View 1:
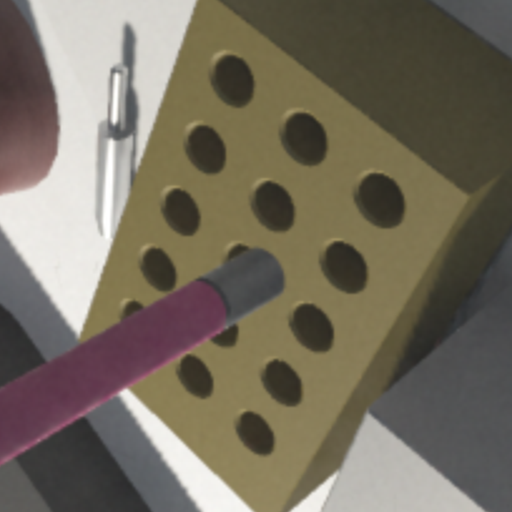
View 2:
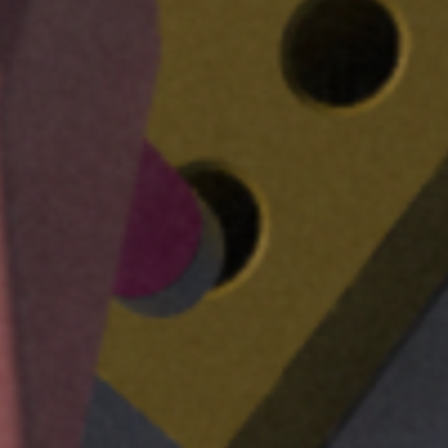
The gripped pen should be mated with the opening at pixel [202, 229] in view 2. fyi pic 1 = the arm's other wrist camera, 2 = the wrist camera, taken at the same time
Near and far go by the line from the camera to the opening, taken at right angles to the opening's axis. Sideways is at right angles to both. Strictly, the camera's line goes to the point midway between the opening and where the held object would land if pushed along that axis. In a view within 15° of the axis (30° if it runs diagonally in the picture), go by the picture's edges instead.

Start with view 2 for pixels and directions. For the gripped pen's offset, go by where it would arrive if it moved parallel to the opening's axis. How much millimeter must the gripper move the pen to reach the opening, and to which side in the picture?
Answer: 4.0 mm to the left

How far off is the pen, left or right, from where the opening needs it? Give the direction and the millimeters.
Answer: 4.0 mm right

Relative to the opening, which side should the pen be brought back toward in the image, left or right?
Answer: Left

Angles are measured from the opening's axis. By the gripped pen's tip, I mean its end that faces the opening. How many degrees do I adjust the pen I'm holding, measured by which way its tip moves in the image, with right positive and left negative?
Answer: 2.7°

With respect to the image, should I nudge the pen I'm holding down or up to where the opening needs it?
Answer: up

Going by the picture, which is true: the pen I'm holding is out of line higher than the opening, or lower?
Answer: lower
